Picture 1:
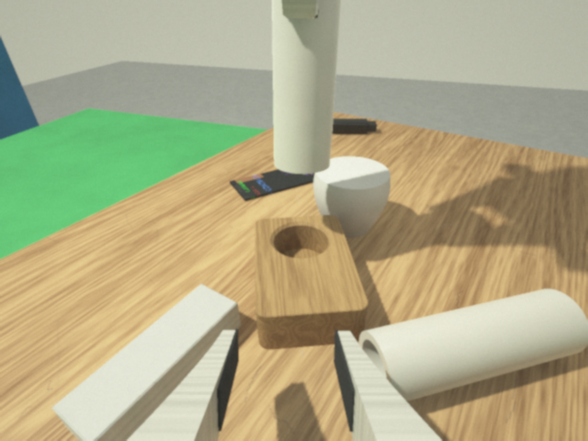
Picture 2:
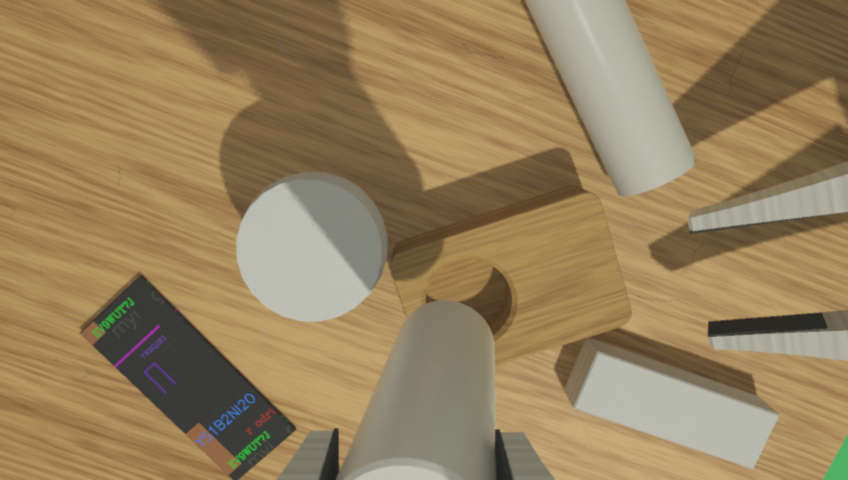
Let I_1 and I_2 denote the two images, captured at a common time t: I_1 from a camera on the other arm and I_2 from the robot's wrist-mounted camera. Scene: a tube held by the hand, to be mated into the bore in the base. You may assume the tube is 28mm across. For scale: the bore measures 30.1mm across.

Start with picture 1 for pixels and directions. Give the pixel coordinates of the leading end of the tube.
(302, 164)
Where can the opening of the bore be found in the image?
(300, 238)
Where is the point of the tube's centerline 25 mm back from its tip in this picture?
(303, 112)
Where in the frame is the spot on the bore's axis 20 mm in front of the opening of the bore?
(301, 207)
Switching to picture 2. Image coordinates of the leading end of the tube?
(445, 347)
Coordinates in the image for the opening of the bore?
(469, 302)
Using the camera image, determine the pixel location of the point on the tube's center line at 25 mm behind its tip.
(438, 382)
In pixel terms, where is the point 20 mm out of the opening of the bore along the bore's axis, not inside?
(473, 320)
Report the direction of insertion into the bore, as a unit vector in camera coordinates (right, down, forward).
[-0.01, -0.19, 0.98]
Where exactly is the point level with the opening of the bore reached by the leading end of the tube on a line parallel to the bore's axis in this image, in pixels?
(441, 307)
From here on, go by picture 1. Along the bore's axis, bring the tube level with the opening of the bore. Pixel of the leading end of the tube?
(301, 228)
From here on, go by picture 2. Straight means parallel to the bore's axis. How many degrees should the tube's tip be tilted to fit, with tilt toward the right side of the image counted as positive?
-6°
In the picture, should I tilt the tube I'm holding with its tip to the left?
Yes
